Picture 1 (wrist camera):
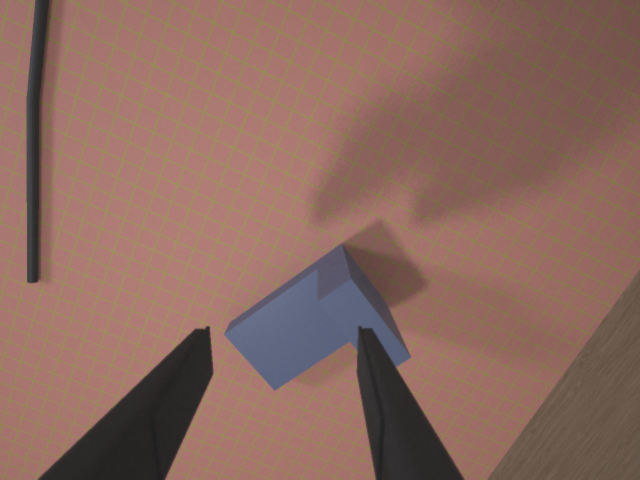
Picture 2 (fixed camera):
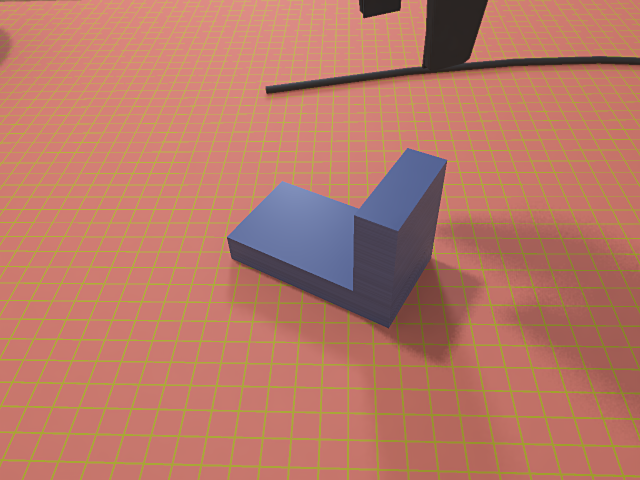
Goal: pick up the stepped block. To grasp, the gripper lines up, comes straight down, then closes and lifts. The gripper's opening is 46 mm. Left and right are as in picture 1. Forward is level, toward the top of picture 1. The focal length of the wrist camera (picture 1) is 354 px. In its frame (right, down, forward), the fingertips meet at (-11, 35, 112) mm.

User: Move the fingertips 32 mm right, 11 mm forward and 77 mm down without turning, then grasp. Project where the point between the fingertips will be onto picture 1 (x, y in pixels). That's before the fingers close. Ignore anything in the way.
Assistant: (359, 249)

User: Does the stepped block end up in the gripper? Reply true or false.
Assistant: false
